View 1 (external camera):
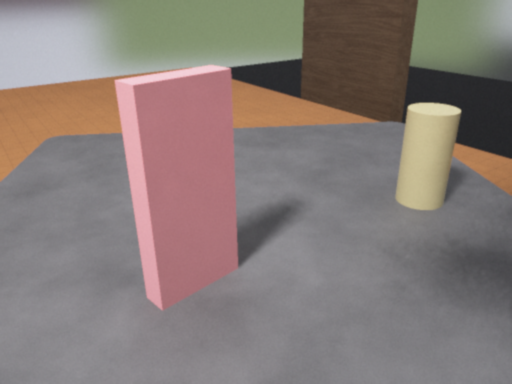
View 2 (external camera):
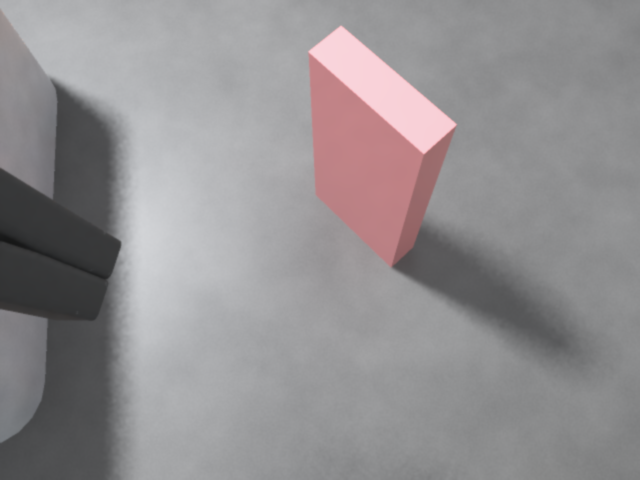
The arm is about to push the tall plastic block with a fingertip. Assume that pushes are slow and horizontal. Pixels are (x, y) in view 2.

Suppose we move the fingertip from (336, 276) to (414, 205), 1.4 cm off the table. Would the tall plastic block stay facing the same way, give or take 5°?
No.
